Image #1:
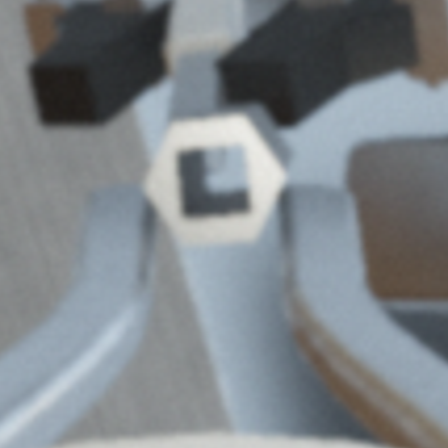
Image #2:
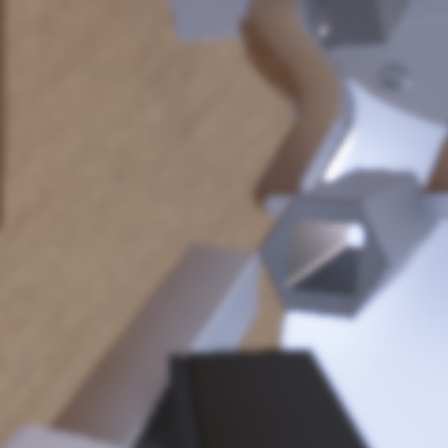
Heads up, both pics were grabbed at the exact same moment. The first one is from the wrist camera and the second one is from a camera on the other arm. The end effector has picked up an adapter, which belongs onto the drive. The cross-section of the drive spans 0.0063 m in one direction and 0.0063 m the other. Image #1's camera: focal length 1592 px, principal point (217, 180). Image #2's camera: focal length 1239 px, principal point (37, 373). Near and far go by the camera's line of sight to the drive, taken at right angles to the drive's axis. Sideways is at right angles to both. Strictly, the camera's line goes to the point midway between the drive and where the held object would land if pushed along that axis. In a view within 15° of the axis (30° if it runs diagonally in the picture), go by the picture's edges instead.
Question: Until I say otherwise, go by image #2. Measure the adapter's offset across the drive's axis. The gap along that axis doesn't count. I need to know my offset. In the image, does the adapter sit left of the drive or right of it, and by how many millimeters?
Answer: Right of it, 6.6 mm

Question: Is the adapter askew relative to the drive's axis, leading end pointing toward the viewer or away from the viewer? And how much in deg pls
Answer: Toward, 17 deg

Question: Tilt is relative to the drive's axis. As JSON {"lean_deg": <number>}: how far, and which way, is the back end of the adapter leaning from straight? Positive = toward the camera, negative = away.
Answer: {"lean_deg": -17}
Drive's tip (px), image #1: (195, 156)
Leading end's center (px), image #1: (235, 158)
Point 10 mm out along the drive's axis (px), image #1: (192, 189)
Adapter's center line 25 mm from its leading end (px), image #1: (217, 177)
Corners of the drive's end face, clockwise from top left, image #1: (169, 140), (212, 133), (220, 172), (177, 179)
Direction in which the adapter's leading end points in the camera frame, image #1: [0.08, -0.09, 0.99]
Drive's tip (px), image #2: (228, 272)
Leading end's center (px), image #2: (323, 258)
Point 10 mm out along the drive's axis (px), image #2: (262, 223)
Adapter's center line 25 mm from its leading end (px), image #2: (373, 223)
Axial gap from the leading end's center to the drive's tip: 11.6 mm
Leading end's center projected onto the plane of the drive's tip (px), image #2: (288, 318)
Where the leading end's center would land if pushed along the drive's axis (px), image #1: (236, 121)

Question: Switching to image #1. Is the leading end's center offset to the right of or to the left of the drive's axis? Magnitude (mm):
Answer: Right, 4.7 mm

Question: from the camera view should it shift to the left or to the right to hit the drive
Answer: to the left
